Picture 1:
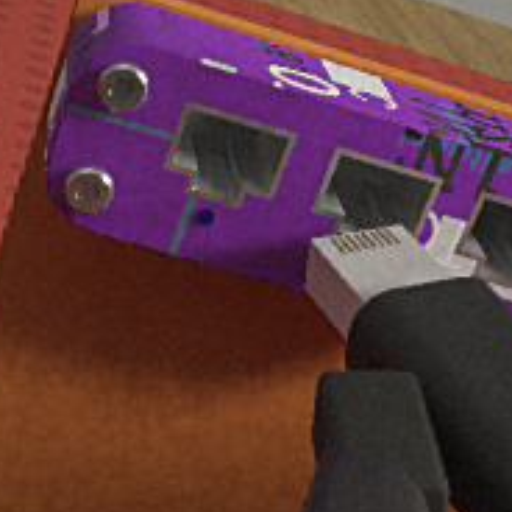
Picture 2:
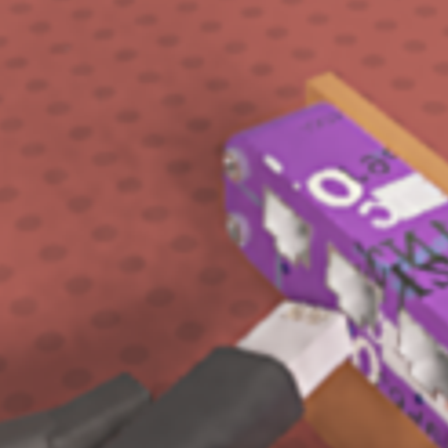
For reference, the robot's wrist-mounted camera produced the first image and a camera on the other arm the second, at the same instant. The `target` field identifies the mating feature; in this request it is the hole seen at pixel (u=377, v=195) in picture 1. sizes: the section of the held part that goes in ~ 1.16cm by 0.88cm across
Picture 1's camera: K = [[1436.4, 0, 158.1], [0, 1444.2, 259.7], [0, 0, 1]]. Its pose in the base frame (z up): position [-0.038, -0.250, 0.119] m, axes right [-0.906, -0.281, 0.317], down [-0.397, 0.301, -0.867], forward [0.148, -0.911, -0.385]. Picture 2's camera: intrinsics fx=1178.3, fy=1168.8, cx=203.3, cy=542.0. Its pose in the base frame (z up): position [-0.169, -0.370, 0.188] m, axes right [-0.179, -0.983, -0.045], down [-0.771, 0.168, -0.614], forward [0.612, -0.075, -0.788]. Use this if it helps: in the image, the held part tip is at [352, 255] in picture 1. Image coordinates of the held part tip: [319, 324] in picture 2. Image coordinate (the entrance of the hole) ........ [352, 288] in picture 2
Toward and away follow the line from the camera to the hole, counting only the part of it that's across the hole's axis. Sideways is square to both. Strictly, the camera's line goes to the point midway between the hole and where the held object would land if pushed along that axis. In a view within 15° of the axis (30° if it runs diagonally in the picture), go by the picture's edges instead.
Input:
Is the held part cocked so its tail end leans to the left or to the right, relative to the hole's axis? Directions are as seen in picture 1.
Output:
right
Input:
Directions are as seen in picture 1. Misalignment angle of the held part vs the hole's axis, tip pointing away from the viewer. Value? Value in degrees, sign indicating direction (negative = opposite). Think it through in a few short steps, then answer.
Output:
If it were straight, the held part would be seen about 27° from end-on
It's seen about 43° from end-on
Its tail end leans 43 - 27 = 16° away from the viewer, so its tip points toward the viewer
Answer: -16
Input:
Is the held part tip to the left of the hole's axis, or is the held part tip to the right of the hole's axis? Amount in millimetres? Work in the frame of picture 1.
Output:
left, 5.5 mm
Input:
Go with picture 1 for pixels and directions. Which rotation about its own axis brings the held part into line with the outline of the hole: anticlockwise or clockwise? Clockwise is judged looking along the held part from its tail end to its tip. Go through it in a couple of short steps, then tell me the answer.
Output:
Across its tip, its midline runs from [306, 263] to [396, 248]
Matched to the hole, that would run from [310, 249] to [392, 261]
So it's rolled about 17° anticlockwise
Answer: clockwise
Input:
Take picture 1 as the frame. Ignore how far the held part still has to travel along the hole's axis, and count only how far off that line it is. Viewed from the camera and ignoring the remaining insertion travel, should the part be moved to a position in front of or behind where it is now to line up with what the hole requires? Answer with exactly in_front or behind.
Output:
in_front
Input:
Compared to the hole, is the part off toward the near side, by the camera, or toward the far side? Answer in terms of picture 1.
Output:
Toward the far side, 3.4 mm.
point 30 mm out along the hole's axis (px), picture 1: [435, 312]
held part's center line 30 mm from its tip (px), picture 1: [491, 411]
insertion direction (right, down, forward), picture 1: [-0.05, -0.42, 0.91]
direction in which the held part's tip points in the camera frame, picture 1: [-0.35, -0.51, 0.78]
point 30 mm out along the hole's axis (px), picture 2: [182, 362]
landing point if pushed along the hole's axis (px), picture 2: [344, 313]
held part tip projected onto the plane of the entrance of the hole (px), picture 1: [345, 238]
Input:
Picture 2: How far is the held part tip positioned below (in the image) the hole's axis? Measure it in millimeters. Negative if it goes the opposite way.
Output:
+3.1
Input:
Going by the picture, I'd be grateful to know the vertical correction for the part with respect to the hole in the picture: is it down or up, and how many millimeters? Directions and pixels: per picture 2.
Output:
Up, 3.1 mm
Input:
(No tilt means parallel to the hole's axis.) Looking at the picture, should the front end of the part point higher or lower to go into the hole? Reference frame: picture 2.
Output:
lower
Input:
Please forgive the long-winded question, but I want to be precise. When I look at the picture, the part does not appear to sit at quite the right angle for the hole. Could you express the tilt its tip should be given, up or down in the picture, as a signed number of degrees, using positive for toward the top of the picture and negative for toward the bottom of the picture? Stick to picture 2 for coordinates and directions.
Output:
-15°
